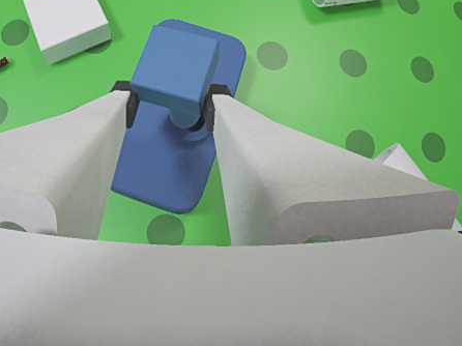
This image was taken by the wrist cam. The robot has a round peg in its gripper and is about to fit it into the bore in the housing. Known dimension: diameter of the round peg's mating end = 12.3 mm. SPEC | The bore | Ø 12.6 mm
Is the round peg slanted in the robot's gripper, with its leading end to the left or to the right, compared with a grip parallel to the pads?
Right
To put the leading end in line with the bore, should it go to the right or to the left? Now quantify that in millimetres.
3 mm right
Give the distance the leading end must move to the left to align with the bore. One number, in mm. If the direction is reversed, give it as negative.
-3
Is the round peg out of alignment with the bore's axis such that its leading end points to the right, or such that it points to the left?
Right
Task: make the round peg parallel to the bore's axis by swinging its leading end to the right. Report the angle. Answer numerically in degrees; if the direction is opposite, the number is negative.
-6.2
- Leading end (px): (184, 114)
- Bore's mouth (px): (191, 118)
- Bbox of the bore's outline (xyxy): [176, 104, 205, 132]
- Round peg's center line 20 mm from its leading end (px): (181, 96)
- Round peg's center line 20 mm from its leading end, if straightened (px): (187, 97)
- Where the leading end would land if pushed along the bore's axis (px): (184, 117)
